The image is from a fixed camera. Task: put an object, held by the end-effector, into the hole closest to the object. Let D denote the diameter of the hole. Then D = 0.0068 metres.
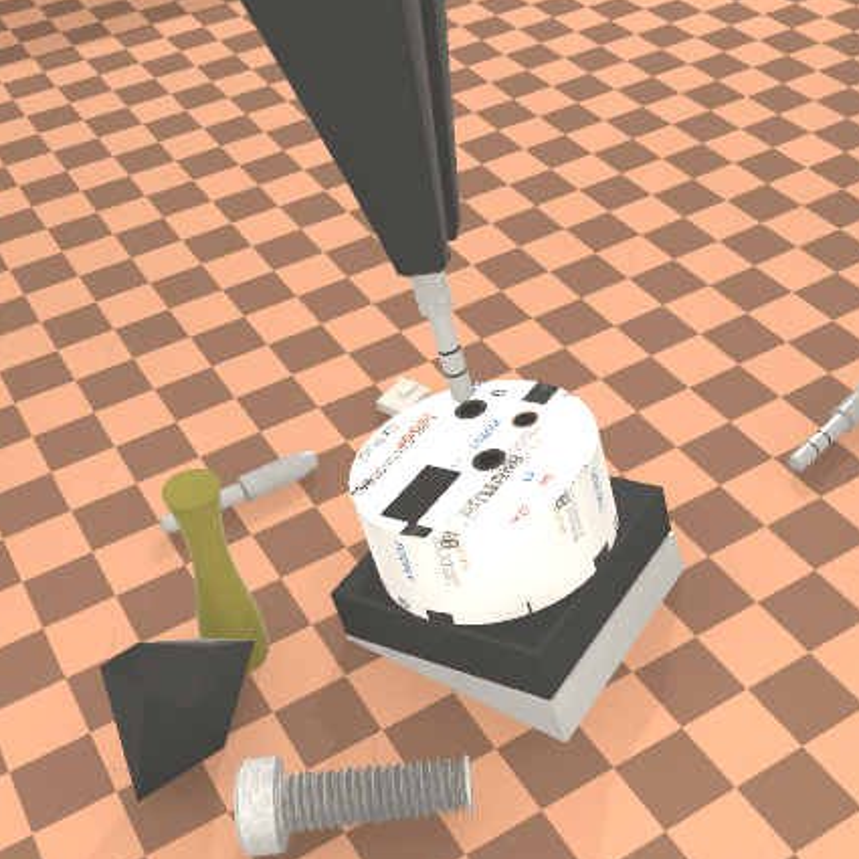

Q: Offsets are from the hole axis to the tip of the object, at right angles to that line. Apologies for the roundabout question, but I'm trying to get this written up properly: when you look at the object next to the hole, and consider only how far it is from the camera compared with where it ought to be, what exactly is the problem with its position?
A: It's too far from the camera
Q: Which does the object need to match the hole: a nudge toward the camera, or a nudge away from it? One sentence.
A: It needs a nudge toward the camera.
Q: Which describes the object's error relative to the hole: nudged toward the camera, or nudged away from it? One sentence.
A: It's nudged away from the camera.
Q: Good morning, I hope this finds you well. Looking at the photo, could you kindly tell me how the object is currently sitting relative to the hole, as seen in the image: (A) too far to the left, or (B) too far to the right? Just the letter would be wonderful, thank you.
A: A
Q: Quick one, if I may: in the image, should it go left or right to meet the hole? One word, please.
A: right
